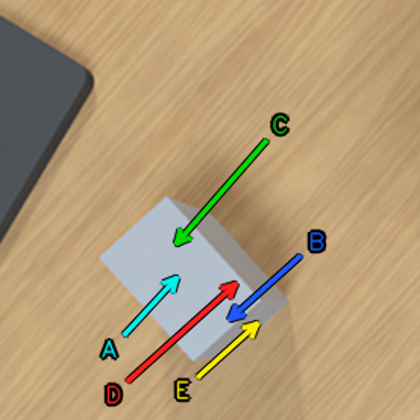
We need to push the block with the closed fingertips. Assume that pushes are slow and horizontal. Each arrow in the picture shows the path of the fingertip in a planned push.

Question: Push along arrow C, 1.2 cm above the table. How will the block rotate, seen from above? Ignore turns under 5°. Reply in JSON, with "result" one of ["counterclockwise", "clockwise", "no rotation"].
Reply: {"result": "counterclockwise"}
